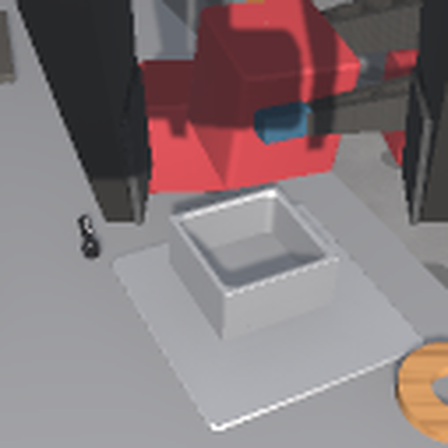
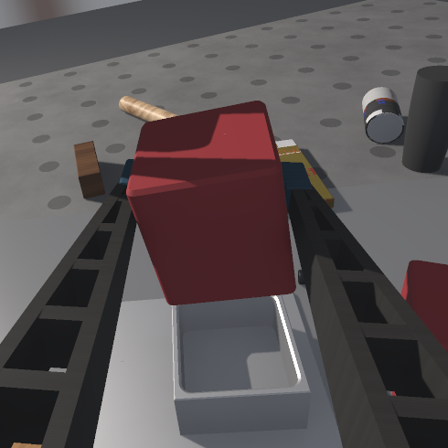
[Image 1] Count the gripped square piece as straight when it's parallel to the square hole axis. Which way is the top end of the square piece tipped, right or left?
It's tipped right.

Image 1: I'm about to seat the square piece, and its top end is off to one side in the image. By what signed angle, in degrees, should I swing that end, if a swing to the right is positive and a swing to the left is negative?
-5°

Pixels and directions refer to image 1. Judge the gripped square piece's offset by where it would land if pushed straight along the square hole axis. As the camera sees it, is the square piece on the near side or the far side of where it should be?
the near side

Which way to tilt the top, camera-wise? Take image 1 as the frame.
Away from the camera.

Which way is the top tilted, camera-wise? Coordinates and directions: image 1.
Toward the camera.

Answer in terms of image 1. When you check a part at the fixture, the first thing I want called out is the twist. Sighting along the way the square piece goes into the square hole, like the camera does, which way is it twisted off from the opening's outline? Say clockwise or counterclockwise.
clockwise

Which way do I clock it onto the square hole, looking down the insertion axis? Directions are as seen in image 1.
Counterclockwise

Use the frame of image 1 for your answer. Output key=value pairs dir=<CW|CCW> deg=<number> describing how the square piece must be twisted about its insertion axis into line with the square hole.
dir=CCW deg=5
